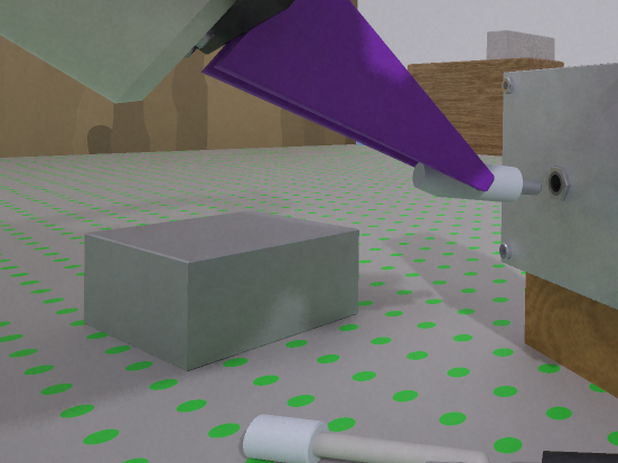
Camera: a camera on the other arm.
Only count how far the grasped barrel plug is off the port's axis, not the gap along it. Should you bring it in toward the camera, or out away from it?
In toward the camera
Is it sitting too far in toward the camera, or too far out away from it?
Too far out away from it
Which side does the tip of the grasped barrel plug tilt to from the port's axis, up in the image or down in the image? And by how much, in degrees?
8° down
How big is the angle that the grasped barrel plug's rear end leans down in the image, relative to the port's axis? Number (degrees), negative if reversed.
-8
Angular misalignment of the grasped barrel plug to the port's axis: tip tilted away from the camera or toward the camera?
Away
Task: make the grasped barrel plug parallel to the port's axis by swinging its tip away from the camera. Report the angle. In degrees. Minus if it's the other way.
-4
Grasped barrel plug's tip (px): (538,187)
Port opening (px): (555,183)
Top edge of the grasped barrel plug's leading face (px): (538,182)
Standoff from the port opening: 6.3 mm
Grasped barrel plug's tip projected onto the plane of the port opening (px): (553,186)
